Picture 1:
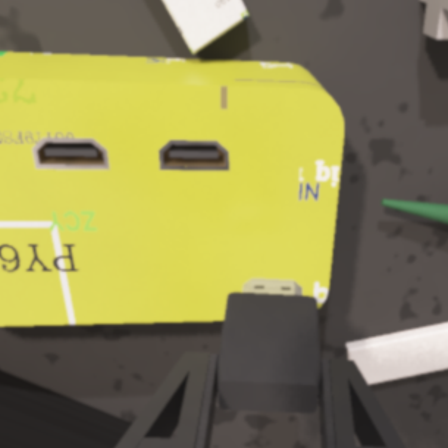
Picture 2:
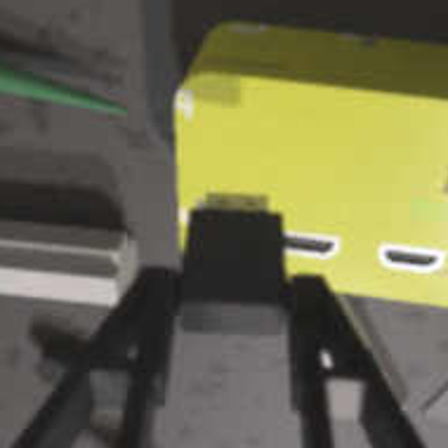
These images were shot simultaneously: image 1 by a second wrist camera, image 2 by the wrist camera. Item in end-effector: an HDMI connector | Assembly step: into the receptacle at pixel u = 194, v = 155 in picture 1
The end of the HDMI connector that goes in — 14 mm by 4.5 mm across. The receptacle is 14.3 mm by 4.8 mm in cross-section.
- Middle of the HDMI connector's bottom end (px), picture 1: [272, 287]
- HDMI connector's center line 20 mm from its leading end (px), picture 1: [270, 334]
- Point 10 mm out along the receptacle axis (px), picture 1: [195, 168]
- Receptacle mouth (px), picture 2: [307, 245]
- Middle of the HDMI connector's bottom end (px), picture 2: [236, 201]
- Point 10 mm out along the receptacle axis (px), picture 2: [304, 268]
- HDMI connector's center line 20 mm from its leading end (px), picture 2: [234, 252]
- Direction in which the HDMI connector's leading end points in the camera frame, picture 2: [0.00, -0.68, 0.73]
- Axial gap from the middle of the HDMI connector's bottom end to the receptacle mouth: 20 mm
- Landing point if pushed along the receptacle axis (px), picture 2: [250, 157]
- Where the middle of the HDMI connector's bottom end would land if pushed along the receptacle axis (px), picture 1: [263, 252]

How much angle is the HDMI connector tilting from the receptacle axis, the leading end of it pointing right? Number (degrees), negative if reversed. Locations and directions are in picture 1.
8.7

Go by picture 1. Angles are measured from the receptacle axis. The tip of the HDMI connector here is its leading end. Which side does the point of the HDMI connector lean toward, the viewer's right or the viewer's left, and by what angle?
The viewer's right, 8.7°

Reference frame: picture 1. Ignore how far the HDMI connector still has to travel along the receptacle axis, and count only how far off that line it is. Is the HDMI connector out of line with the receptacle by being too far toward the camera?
No

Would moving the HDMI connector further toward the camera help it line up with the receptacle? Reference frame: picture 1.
Yes

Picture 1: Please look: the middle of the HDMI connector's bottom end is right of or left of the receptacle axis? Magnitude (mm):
12 mm right

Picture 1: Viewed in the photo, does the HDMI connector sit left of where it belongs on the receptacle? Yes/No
No

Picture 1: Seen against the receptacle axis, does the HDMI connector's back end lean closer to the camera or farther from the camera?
Farther

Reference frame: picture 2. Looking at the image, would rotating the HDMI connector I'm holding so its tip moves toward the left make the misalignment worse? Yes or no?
Yes

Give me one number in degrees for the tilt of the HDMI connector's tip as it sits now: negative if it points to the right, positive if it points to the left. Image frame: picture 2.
+7.8°

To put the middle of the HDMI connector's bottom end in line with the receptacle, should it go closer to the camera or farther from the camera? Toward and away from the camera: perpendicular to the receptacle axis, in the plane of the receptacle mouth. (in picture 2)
Farther

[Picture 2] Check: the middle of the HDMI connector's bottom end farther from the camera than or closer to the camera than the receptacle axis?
Closer
